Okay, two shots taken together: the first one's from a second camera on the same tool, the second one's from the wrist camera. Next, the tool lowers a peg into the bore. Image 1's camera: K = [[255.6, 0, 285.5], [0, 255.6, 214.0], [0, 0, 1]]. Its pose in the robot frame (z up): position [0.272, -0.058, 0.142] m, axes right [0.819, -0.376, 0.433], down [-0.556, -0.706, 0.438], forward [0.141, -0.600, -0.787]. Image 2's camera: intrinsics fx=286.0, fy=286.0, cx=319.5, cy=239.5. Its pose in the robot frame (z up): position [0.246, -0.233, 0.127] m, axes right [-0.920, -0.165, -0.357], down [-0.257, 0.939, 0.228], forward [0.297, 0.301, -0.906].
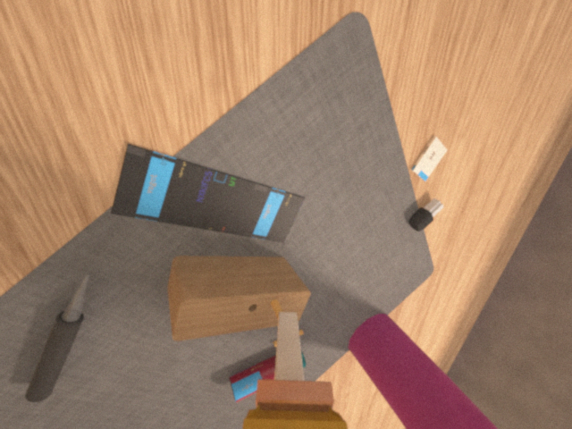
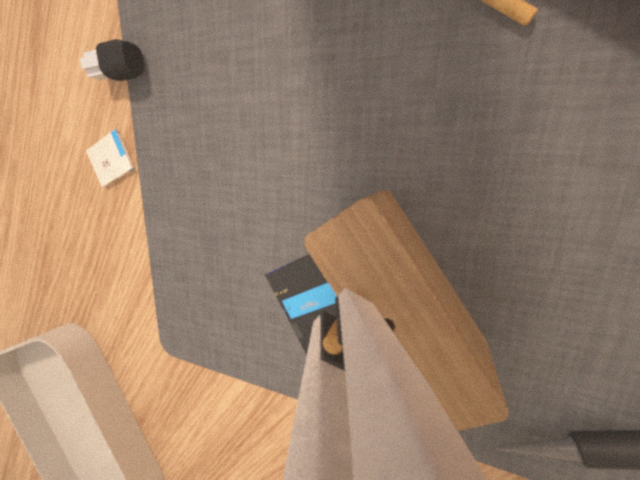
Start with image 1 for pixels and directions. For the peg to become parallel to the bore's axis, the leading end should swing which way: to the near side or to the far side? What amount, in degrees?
far side, 4°
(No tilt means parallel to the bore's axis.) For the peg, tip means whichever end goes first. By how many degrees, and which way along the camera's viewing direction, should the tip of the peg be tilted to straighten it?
4° away from the camera
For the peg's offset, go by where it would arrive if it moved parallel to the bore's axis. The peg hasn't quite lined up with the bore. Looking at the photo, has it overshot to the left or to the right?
It has overshot to the right.
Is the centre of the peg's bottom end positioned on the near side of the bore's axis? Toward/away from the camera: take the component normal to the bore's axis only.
no
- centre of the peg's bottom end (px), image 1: (273, 301)
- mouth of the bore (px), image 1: (253, 308)
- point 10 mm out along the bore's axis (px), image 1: (259, 321)
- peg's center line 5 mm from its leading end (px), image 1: (277, 308)
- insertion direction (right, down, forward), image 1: [-0.43, -0.44, 0.79]
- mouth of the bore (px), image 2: (386, 325)
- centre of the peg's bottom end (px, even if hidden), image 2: (356, 299)
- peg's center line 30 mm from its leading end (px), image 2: (332, 344)
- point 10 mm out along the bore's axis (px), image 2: (381, 342)
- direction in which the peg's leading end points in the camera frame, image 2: [0.31, -0.17, 0.94]
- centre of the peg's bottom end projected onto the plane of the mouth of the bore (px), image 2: (356, 298)
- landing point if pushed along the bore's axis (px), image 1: (273, 301)
